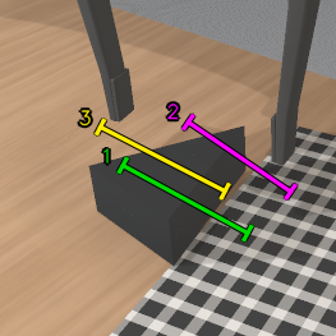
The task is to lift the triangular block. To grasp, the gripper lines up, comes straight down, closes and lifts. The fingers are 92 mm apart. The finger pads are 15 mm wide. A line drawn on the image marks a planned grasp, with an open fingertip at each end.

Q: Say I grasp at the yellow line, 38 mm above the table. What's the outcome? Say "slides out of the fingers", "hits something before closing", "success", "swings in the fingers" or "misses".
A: misses
